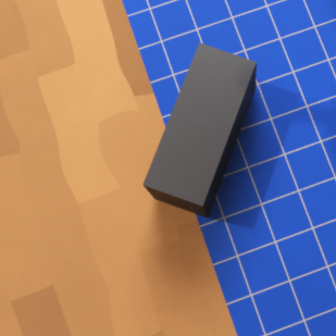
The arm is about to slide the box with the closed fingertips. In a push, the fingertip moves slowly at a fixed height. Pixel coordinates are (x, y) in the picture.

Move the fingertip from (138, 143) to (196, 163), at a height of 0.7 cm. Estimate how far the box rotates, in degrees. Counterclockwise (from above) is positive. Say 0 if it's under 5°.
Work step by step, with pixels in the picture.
In the picture, it goes mostly right.
The center of mass is at (203, 133). Projected to the push's height, it's at (205, 140).
The push's line passes below the center of mass.
Pushing right, below the center of mass, turns it counterclockwise.
Answer: 16
